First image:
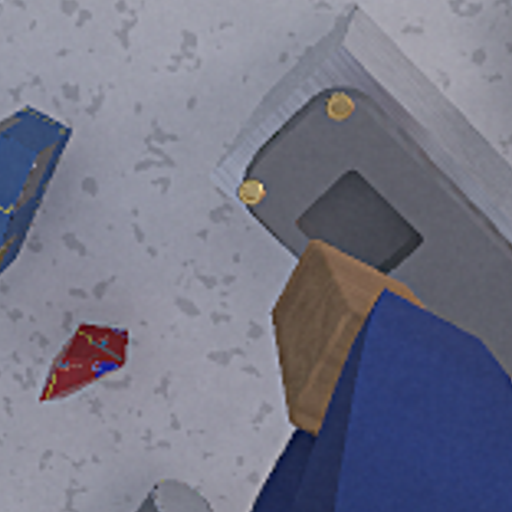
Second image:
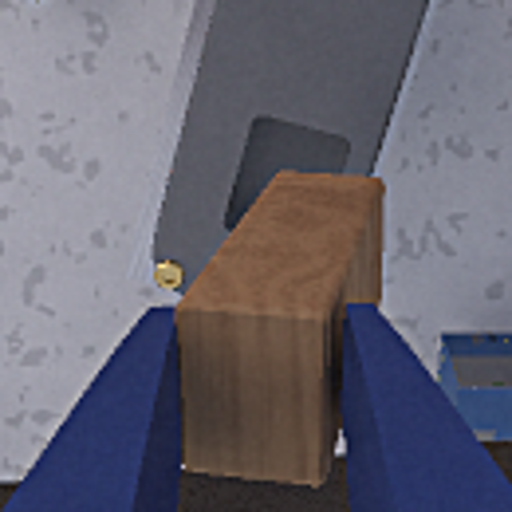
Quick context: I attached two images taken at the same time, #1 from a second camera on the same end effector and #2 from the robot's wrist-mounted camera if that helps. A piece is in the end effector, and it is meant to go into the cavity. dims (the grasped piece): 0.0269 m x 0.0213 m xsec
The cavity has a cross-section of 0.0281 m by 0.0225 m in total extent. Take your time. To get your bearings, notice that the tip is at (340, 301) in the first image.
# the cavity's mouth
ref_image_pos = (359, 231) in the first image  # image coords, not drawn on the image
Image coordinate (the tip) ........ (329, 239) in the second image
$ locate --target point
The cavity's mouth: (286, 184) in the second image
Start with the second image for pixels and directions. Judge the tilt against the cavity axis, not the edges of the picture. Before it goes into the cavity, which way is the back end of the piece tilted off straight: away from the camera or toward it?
The back end is tilted 5° toward the camera.
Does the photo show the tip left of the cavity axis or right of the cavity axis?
right
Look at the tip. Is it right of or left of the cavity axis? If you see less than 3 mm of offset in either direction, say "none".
right
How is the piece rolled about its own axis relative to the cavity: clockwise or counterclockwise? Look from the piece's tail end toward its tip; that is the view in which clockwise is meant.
counterclockwise
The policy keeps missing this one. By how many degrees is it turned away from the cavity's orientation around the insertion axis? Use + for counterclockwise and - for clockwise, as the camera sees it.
16°
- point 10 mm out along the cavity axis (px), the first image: (358, 244)
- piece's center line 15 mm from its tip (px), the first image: (348, 318)
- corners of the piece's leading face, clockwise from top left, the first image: (313, 240), (406, 289), (366, 359), (273, 314)
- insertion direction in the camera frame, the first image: [0.02, -0.42, 0.91]
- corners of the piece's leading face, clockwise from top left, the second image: (279, 174), (381, 180), (376, 303), (279, 296)
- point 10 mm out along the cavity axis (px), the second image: (288, 200)
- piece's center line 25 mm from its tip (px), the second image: (306, 286)
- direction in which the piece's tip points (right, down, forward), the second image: [0.24, -0.35, 0.91]
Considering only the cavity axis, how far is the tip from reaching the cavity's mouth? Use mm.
Can't tell exactly at this size: roughly 12 to 37 mm. A closer look would help.
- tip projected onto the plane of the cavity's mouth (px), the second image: (318, 184)
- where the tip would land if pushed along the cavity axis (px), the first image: (346, 253)
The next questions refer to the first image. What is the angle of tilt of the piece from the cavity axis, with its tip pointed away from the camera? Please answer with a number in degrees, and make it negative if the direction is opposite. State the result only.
11
